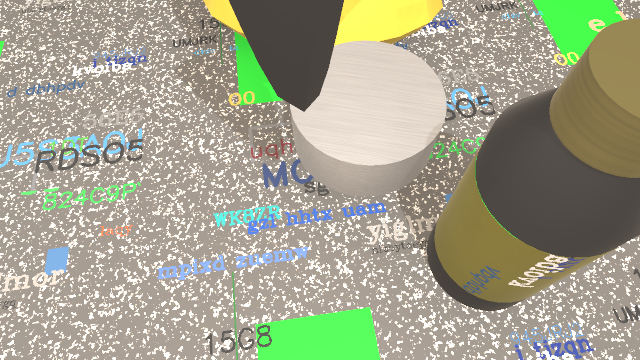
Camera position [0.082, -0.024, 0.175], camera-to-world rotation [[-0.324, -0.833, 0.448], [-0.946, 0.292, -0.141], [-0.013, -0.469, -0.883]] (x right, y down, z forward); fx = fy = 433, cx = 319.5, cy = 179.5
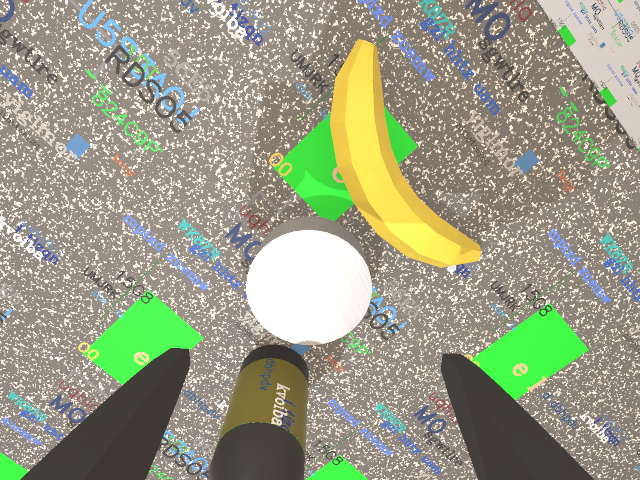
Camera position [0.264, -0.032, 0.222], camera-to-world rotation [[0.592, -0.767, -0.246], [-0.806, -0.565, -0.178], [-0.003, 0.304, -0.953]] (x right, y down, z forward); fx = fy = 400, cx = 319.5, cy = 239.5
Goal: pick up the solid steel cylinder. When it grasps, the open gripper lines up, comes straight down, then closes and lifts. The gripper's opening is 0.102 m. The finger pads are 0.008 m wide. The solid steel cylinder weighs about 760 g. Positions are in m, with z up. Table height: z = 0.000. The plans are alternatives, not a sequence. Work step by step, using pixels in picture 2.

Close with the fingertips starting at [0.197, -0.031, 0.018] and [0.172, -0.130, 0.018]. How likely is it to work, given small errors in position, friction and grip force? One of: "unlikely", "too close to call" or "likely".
Open fingertips: [244, 219] and [364, 348]
Their height above the table: 0.018 m
Way in: clear.
The fingers overlap it by 0.010 m from their tips.
Width at the pads: 0.066 m
Once gripped, the pads press on it head-on.
Weight: about 760 g
Center of mass: [309, 279], 0.003 m horizontally from the middle of where it's gripped
The pads can hold that.
Answer: likely

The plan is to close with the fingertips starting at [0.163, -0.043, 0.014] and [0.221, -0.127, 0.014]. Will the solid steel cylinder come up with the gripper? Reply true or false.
Open fingertips: [230, 277] and [412, 280]
Their height above the table: 0.014 m
Way in: clear.
The fingers overlap it by 0.014 m from their tips.
Width at the pads: 0.066 m
Once gripped, the pads press on it head-on.
Weight: about 760 g
Center of mass: [309, 279], 0.001 m horizontally from the middle of where it's gripped
The pads can hold that.
Answer: true

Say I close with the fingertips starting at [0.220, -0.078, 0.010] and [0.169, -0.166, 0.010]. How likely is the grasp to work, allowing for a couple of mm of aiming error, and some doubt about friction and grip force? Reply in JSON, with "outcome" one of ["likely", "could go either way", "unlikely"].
Open fingertips: [341, 232] and [404, 375]
Their height above the table: 0.010 m
Way in: a finger hits the solid steel cylinder at [337, 236].
Answer: {"outcome": "unlikely"}
